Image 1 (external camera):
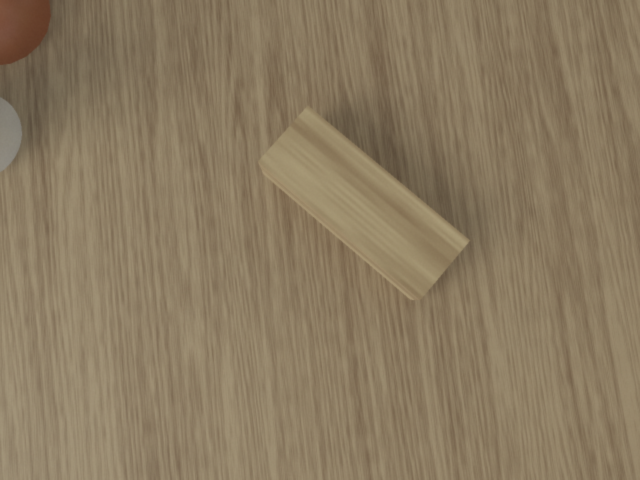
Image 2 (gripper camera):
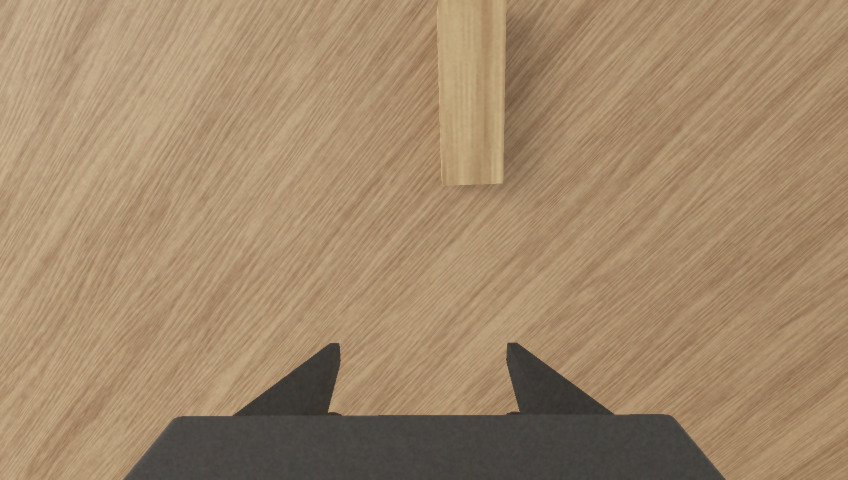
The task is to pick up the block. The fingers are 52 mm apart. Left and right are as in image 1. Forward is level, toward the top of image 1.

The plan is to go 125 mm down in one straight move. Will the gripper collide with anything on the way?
No
